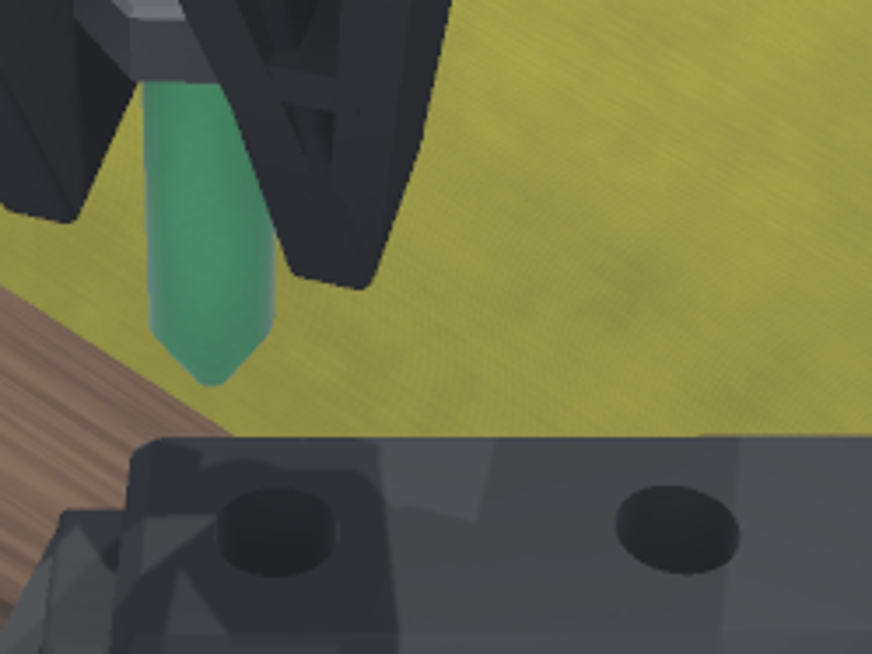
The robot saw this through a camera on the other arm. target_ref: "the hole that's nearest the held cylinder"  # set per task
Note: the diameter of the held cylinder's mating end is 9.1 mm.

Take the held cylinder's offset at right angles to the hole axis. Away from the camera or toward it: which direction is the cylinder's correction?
Toward the camera.
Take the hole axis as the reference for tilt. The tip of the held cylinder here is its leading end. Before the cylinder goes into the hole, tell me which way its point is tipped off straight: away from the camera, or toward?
Away
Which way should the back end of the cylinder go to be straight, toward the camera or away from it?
Away from the camera, by 2°.
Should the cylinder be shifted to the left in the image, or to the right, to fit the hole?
It should be shifted to the right.
